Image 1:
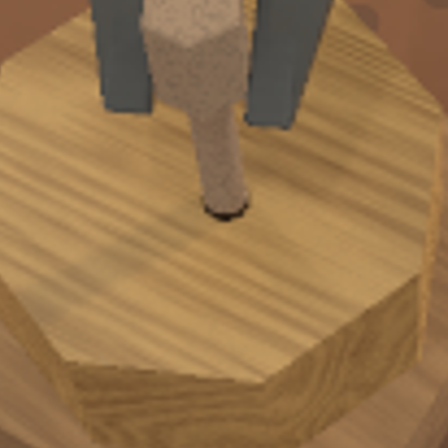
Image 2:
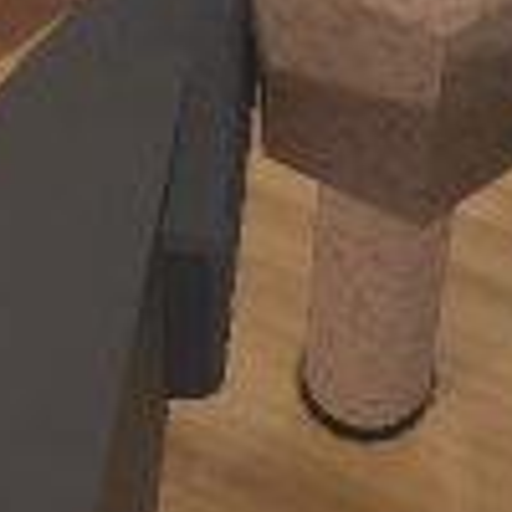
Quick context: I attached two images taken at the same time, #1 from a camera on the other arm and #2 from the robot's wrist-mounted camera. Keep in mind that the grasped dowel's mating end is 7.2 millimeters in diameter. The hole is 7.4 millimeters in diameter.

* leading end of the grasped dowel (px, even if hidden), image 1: (226, 199)
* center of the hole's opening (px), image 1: (226, 200)
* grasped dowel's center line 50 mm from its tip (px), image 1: (190, 2)
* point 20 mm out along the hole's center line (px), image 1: (215, 138)
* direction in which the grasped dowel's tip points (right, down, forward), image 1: [0.04, 0.57, 0.82]
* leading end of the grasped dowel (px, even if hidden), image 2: (366, 371)
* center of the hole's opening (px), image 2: (366, 376)
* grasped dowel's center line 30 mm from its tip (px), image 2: (398, 97)
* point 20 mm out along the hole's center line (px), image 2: (373, 167)
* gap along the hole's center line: 0 mm
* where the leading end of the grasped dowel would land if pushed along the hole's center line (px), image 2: (366, 375)
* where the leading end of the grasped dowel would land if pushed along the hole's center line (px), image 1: (226, 200)
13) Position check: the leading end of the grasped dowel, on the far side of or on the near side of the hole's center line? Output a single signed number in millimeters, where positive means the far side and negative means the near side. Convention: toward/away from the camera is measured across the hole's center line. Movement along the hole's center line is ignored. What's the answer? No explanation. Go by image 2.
0
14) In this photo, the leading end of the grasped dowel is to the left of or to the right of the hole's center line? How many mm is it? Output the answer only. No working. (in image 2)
0 mm
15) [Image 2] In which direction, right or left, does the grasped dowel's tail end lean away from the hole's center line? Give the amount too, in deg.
right, 2 deg
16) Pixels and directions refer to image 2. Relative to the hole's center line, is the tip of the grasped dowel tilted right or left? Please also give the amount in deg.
left, 2 deg
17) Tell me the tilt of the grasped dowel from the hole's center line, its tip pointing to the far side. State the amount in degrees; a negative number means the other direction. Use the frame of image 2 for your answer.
6
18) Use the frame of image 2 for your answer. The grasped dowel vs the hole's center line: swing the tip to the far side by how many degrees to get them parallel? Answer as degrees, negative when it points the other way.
-6
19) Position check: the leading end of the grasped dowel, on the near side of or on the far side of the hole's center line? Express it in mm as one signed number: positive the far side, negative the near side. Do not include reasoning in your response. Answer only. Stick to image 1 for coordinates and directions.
0
